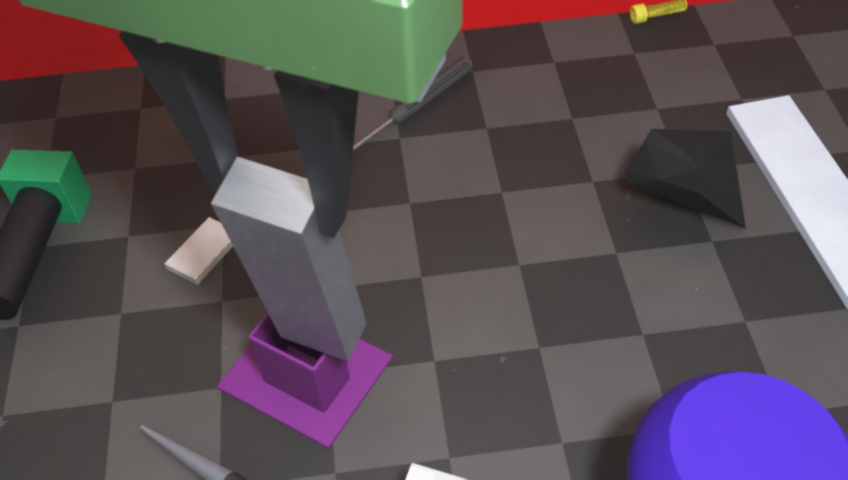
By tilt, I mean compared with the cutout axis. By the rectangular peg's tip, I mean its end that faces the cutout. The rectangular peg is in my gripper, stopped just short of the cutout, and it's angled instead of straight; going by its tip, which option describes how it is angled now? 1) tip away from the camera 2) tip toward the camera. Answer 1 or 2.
1

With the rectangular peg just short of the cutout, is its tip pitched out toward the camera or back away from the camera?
Back away from the camera

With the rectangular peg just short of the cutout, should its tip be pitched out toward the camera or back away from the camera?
Out toward the camera

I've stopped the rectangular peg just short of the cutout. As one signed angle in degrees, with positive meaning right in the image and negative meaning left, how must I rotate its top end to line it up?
4.4°

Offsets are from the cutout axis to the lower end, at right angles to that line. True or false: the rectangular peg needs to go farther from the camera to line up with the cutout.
True

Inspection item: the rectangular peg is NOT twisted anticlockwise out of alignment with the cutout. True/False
False

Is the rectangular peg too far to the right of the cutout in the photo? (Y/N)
Y

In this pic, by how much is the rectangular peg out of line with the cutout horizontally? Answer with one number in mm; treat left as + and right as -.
-13.0 mm
